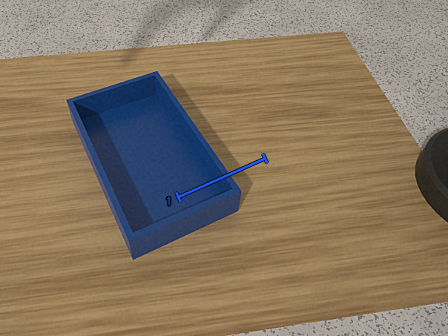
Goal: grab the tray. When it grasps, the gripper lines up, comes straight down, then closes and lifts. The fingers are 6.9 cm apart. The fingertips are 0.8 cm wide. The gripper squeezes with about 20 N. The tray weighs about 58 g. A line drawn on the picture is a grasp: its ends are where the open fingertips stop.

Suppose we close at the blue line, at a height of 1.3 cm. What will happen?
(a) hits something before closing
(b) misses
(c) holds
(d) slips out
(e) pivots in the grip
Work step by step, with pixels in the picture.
Open fingertips: [178, 197] and [265, 158]
Way in: clear.
The fingers overlap it by 1.2 cm from their tips.
Width at the pads: 0.3 cm
Once gripped, the pads press on it head-on.
Weight: about 58 g
Center of mass: [147, 155], 5.7 cm horizontally from the middle of where it's gripped
The pads can hold that.
Answer: c
